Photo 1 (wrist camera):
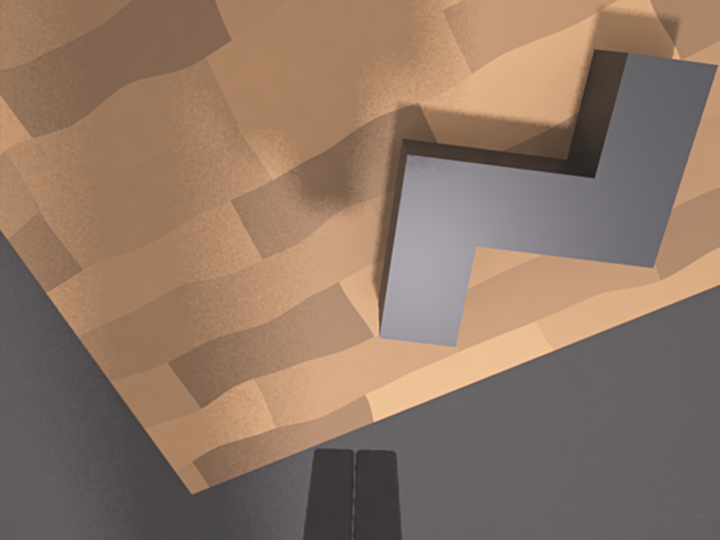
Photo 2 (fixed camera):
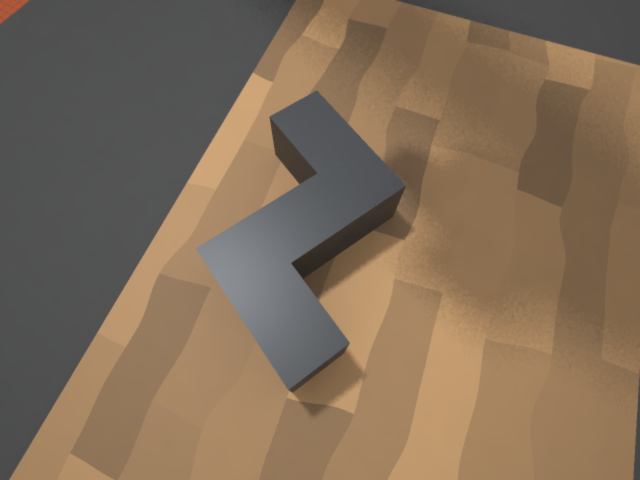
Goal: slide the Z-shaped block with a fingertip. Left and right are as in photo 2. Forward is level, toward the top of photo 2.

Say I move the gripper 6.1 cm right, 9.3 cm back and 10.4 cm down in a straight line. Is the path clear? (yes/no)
yes
